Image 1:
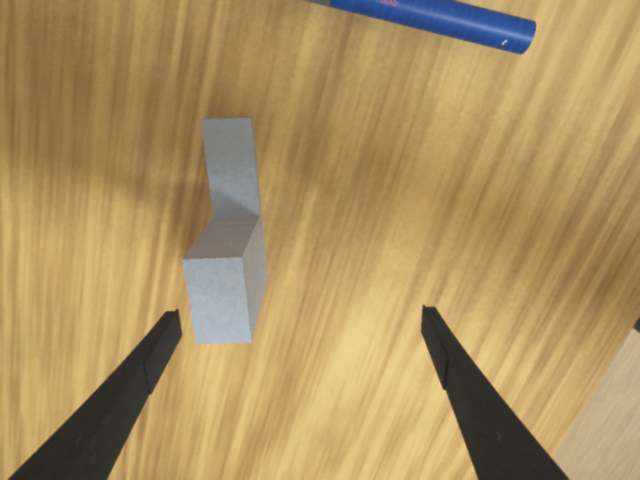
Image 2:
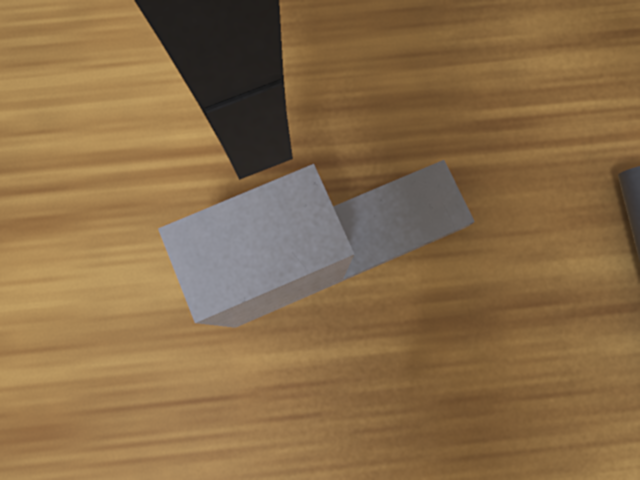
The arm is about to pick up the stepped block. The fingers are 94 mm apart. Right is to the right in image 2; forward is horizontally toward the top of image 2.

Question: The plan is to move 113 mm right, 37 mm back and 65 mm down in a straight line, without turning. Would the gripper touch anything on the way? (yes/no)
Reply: no
